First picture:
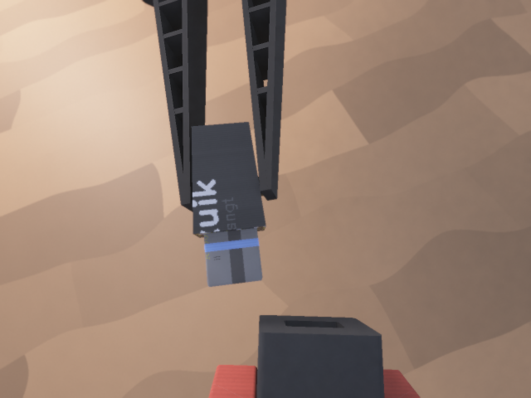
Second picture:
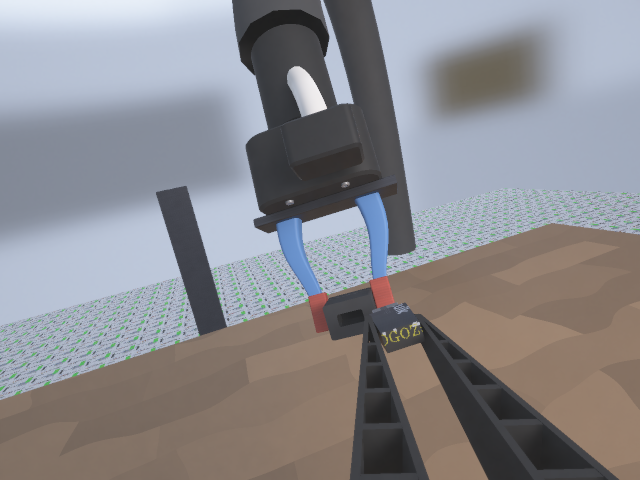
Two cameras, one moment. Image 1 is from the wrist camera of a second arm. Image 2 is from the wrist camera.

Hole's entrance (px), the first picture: (313, 324)
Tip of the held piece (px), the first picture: (235, 283)
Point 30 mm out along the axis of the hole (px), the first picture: (313, 207)
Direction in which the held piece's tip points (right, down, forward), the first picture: [0.12, 0.97, -0.22]
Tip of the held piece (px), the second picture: (385, 311)
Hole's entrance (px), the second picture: (350, 318)
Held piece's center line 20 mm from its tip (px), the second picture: (392, 321)
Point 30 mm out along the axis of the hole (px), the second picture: (344, 335)
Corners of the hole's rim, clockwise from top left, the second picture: (336, 315), (361, 308), (365, 321), (339, 327)
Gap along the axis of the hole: 9 mm
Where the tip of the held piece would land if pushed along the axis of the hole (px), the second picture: (385, 307)
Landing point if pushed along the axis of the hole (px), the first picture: (233, 322)
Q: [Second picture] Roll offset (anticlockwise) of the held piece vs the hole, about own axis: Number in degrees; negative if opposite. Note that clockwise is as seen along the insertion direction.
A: 2.2
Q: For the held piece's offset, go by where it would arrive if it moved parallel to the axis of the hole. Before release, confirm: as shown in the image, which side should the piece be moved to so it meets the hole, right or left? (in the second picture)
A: Left
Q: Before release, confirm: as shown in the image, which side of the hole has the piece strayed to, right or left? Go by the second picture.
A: Right
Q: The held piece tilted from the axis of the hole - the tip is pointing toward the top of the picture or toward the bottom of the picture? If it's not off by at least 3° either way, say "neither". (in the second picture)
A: neither
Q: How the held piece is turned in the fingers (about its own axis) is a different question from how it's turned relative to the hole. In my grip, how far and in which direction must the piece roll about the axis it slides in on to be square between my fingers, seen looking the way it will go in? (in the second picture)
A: 16.3° clockwise
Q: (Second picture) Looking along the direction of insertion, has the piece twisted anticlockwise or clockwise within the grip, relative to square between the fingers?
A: anticlockwise
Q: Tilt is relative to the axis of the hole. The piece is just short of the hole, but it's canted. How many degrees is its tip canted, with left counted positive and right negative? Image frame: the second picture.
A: +8.6°
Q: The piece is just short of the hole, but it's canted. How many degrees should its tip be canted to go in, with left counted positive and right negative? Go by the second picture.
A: -8.6°
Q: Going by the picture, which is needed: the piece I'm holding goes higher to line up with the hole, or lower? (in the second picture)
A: lower
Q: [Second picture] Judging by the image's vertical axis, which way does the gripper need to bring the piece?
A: Down
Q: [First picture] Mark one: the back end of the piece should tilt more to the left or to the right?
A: right
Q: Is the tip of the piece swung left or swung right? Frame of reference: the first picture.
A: It's swung right.
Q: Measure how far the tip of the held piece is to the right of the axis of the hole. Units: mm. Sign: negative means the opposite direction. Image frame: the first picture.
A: -20
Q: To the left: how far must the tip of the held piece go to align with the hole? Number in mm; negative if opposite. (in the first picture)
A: -20
